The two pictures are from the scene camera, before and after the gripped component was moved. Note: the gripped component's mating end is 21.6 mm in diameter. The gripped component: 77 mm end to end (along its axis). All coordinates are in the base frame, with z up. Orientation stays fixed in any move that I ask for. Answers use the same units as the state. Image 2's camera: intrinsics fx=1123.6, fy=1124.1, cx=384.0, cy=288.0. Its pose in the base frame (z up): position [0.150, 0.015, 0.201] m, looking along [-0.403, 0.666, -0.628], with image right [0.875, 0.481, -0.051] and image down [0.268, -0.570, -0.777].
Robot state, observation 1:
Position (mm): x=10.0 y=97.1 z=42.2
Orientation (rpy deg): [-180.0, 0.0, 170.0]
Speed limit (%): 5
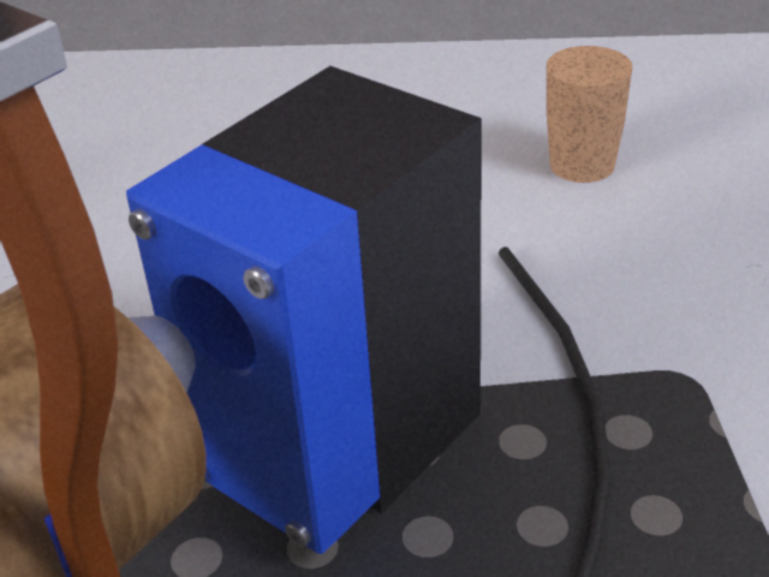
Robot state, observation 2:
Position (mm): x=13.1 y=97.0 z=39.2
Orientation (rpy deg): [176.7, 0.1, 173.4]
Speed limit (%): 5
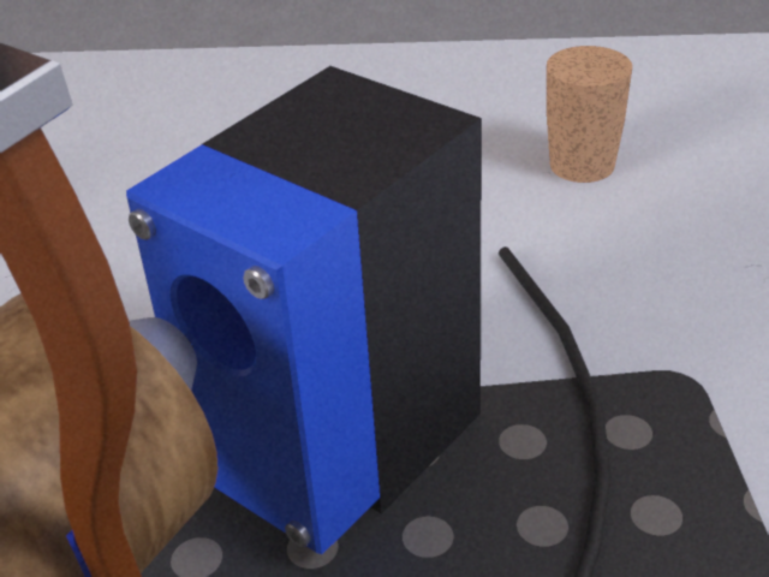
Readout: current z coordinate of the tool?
39.2
